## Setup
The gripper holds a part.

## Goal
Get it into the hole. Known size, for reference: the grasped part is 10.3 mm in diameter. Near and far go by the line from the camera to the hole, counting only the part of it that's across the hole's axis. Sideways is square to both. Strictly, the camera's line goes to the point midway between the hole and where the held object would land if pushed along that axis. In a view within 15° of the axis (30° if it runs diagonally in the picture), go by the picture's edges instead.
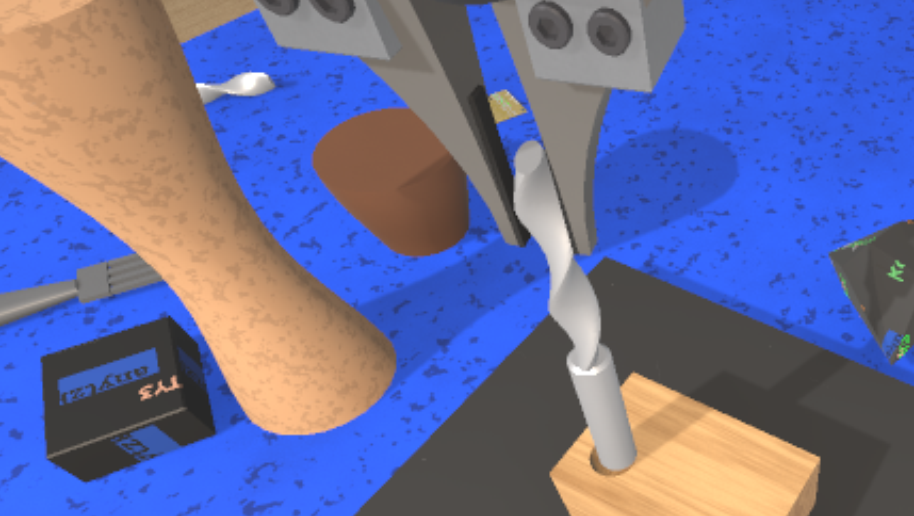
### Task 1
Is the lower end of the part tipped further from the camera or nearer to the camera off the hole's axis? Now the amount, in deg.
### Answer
nearer, 2°
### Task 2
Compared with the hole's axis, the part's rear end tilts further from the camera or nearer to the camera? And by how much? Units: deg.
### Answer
further, 2°
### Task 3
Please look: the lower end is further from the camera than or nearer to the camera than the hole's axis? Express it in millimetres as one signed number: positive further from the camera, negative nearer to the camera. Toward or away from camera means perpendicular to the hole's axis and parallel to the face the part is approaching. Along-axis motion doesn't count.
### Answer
-1
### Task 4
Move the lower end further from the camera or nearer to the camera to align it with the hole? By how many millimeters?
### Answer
further, 1 mm
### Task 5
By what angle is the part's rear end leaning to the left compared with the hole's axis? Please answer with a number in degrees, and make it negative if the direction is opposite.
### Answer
-1
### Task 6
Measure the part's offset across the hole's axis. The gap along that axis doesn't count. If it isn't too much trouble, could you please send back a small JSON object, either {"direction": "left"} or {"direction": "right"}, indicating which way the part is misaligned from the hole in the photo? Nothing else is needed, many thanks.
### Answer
{"direction": "right"}
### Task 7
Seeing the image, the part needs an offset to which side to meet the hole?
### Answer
The left
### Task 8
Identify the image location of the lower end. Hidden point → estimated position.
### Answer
(618, 456)
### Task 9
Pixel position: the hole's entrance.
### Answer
(613, 456)
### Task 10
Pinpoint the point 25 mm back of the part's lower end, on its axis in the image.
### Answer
(602, 402)
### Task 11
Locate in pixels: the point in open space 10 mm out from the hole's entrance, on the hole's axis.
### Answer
(606, 437)
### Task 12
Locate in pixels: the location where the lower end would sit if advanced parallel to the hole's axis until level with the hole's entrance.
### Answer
(619, 457)
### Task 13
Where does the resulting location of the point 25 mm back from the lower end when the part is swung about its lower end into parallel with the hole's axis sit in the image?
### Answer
(601, 405)
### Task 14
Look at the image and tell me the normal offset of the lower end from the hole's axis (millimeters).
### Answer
2 mm
